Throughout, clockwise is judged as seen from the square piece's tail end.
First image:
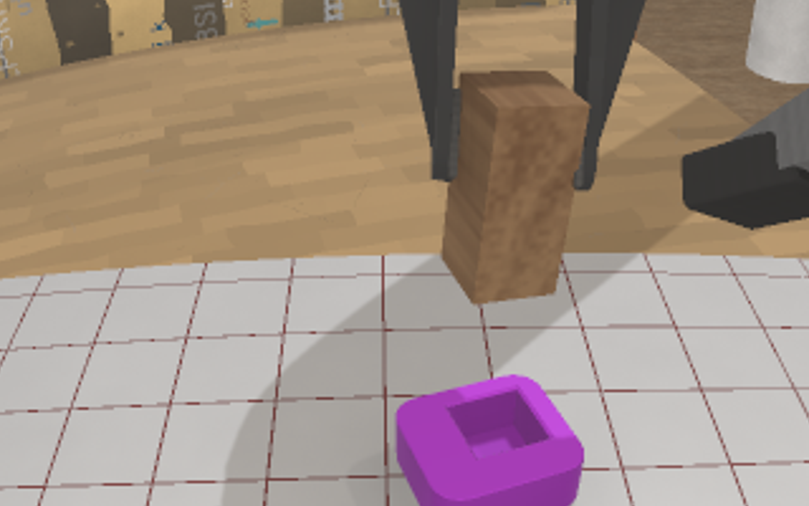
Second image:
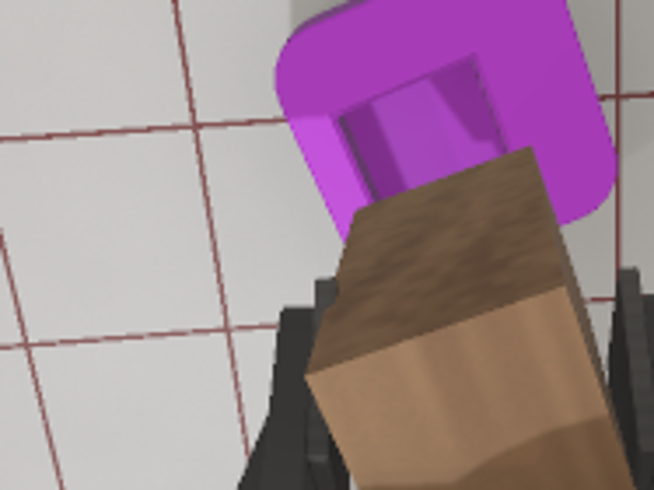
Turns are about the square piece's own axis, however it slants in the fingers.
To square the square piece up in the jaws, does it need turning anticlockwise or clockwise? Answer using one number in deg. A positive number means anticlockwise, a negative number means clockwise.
-18
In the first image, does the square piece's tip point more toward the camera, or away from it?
Away
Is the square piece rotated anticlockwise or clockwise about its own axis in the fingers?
Anticlockwise
